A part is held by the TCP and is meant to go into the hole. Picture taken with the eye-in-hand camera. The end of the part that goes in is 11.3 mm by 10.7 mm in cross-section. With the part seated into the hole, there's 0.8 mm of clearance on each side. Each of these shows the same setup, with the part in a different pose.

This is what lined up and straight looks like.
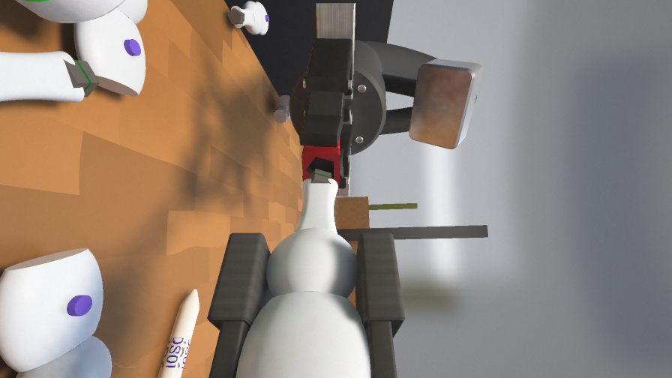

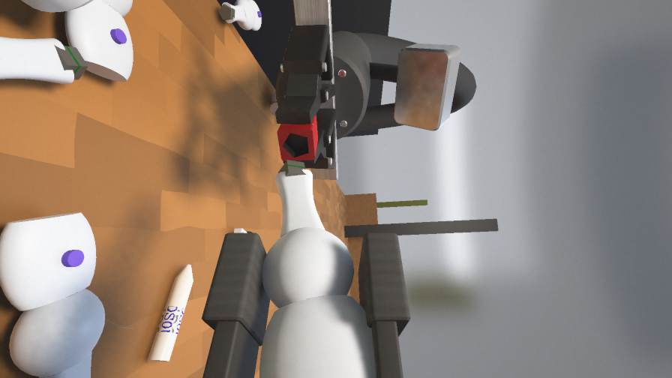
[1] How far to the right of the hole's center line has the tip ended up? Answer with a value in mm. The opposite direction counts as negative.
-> 1.4
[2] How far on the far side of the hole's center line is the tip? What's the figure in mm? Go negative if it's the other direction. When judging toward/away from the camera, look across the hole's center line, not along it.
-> -1.2
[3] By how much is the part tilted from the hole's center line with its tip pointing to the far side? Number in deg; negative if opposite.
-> -3.0
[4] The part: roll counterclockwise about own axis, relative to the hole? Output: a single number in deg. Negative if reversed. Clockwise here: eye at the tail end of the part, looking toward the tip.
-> -2.4
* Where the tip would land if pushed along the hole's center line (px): (299, 144)

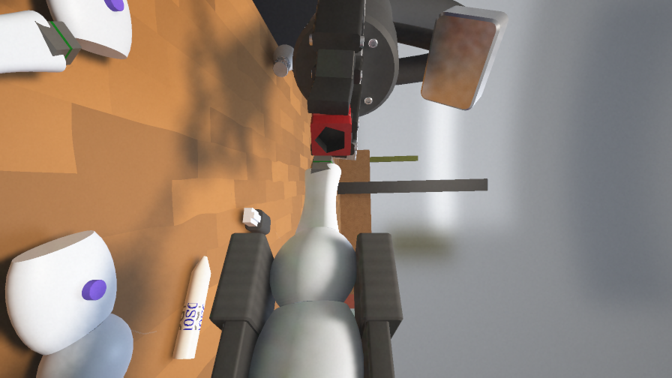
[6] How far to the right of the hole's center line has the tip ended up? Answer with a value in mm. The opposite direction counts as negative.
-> -2.8
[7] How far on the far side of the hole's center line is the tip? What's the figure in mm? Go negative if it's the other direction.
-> 5.1
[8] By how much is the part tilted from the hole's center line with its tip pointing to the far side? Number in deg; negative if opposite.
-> -1.1
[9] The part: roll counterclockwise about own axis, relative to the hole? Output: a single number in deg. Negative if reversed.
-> 19.7
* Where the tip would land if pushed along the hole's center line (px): (324, 150)
